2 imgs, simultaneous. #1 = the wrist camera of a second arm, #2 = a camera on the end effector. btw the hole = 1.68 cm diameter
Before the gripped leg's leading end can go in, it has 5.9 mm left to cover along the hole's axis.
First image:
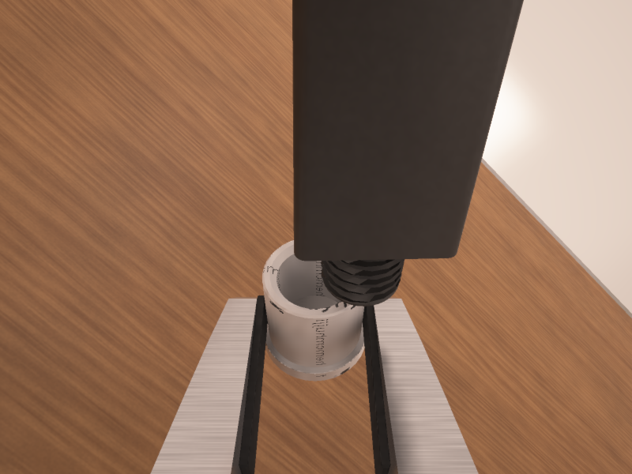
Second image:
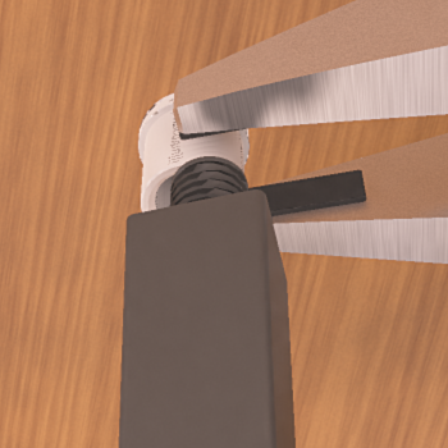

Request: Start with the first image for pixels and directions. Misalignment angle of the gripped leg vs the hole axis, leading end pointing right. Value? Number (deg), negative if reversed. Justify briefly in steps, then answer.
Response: Leading end at (360, 275)
30 mm back along its center line: (374, 151)
If it were straight, that would be at (374, 151)
The difference has a component of 0.0 px right
At about 6.59 px/mm, that's 0.0 / 6.59 = 0.0 mm
Its rear end leans asin(0.0 / 30) = 0° that way
Answer: 0
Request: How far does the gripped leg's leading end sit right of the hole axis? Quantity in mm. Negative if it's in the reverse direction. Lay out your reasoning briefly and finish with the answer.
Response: Leading end at (360, 275), hole at (314, 273)
Gap along the axis ≈ 5.9 mm
Pushed straight in, it lands at (358, 293)
Its miss has a component of 44.8 px right
Scale that way ≈ 4.73 px/mm
Offset = 44.8 / 4.73 = 9.5 mm
Answer: 9.5
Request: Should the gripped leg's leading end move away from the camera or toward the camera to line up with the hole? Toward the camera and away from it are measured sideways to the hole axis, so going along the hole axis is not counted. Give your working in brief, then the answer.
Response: The first image: leading end at (360, 275), hole at (314, 273)
The second image: leading end at (209, 186), hole at (193, 206)
Let g be the gap along the axis, d the offset away from the first image's camera, and s the offset to the right in the first image
s ≈ 9.5 mm
In the first image it looks -0.5 mm out along the axis: 0.64 g + 0.77 d - 0.06 s = -0.5
In the second image it looks 3.2 mm across the axis (right is positive): -0.98 d - 0.17 s = 3.2
Solving: g = 6.0 mm, d = -4.9 mm
Answer: away
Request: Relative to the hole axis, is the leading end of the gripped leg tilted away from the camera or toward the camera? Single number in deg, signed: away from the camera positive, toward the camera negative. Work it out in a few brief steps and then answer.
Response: If it were straight, the gripped leg would be seen about 39° from end-on
It's seen about 39° from end-on
Its rear end leans 39 - 39 = 0°
Answer: 0
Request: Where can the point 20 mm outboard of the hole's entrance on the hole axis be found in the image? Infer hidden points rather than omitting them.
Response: (314, 204)
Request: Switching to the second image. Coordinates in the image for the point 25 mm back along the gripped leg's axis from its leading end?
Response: (210, 275)
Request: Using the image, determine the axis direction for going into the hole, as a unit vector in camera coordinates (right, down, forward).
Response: [-0.01, -0.78, 0.62]
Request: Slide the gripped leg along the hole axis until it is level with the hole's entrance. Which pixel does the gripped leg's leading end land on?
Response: (209, 168)
